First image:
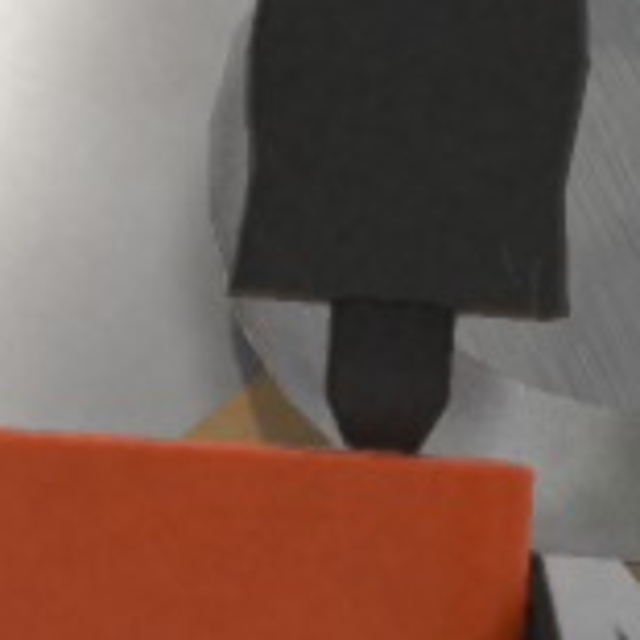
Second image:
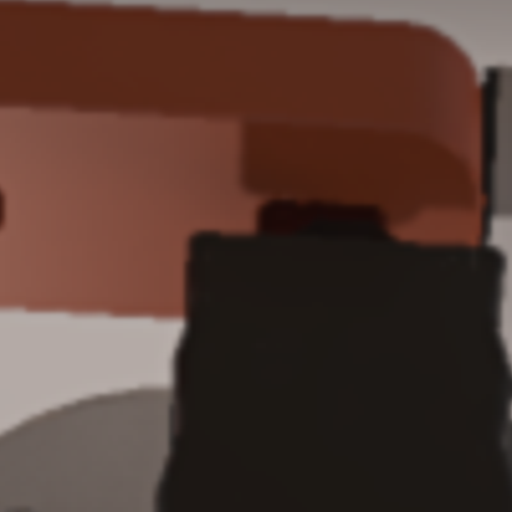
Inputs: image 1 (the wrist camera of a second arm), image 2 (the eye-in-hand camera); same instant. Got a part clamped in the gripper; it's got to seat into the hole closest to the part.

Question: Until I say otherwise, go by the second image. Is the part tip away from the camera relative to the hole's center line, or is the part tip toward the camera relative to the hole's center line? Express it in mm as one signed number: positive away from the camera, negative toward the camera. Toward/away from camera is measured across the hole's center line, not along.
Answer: -0.2

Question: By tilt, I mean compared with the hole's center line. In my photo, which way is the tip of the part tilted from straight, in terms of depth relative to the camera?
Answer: Away from the camera

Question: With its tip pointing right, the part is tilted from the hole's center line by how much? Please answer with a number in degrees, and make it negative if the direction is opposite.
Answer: -1

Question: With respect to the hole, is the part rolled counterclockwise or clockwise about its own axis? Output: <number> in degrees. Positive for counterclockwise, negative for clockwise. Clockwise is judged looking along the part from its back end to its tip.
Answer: 0

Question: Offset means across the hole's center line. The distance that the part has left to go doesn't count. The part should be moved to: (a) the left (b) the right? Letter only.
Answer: a

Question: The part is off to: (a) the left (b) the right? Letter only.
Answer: b
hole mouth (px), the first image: [354, 453]
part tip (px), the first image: [381, 451]
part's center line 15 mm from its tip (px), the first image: [401, 208]
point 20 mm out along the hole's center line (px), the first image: [376, 127]
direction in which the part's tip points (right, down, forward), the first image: [-0.08, 1.00, 0.01]
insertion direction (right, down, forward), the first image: [-0.06, 1.00, 0.04]
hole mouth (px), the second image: [321, 228]
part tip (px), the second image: [345, 229]
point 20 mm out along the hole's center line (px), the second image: [308, 386]
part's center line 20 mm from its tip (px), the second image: [341, 379]
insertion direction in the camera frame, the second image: [0.05, -0.57, 0.82]
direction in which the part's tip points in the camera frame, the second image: [0.03, -0.54, 0.84]
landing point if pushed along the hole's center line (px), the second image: [345, 228]
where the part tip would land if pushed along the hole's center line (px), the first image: [381, 454]

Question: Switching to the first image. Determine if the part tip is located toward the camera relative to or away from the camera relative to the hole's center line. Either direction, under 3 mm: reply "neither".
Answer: neither
